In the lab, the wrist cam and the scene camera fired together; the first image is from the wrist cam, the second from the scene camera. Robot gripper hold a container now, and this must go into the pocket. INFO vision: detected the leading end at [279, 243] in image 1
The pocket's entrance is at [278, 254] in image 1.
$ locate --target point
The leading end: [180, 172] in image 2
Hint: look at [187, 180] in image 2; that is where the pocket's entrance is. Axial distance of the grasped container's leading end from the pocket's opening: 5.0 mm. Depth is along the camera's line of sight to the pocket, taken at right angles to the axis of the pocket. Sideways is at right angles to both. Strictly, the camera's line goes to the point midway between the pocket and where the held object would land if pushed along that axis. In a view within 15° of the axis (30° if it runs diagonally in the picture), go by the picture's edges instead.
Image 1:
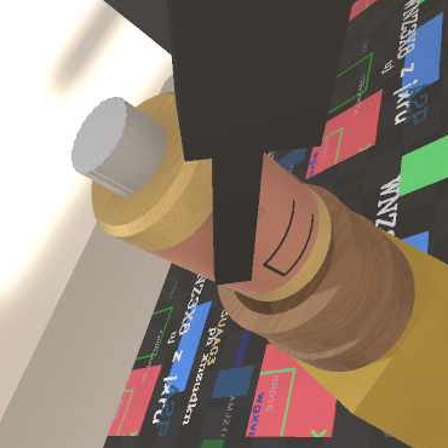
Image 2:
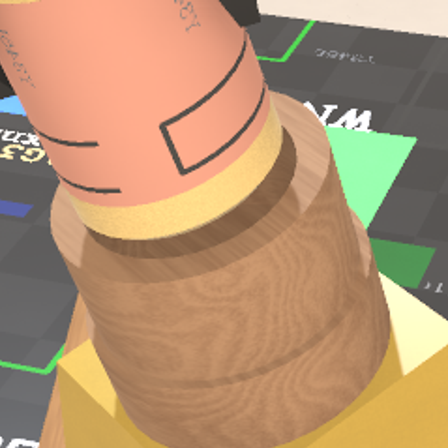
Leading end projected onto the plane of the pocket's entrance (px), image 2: [188, 193]
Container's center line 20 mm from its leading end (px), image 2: [139, 78]
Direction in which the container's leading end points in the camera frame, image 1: [0.64, 0.36, 0.68]
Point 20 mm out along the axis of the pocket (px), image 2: [153, 90]

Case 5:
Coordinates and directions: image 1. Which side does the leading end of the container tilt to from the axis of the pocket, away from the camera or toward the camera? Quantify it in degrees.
1° away

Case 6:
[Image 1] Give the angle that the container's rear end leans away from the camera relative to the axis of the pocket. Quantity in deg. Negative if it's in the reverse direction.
-1
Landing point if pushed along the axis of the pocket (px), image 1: [288, 249]
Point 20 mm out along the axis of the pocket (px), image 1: [242, 230]
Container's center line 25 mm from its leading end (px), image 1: [230, 213]
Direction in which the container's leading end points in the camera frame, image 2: [0.31, 0.63, 0.71]

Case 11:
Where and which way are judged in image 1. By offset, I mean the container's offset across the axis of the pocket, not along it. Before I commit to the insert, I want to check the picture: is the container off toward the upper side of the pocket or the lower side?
It's off toward the upper side in the picture.

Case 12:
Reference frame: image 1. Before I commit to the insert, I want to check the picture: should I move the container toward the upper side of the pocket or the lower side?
Move it toward the lower side in the picture.

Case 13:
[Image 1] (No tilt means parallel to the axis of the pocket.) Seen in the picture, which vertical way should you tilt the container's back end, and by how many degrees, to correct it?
Up, 3°

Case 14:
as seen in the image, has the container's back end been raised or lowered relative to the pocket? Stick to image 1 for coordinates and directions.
it's been lowered.

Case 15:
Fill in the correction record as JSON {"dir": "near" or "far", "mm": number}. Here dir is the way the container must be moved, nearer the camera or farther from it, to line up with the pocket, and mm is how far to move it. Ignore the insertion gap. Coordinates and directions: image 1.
{"dir": "far", "mm": 2}

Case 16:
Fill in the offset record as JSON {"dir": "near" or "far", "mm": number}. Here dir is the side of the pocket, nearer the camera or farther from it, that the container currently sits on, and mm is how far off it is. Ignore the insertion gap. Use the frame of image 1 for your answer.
{"dir": "near", "mm": 2}
